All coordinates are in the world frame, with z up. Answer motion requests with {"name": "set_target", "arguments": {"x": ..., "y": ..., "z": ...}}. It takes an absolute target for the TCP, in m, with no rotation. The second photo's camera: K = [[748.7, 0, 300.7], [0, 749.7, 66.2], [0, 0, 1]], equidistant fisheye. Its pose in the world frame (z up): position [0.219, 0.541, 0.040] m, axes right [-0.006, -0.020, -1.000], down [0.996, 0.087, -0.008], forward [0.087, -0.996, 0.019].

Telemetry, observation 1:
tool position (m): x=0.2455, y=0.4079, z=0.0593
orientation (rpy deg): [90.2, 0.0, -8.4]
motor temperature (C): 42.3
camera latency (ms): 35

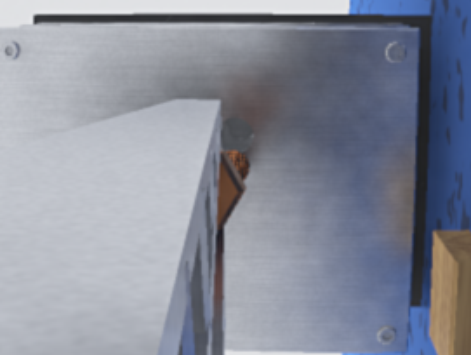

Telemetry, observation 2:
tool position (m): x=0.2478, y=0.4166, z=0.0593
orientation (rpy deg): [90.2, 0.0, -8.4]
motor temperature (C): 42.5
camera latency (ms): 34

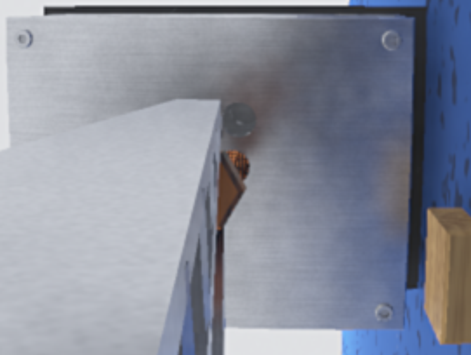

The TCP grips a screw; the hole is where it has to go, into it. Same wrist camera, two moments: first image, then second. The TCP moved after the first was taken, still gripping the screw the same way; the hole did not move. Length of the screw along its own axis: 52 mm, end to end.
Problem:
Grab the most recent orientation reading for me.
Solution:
[90.2, 0.0, -8.4]
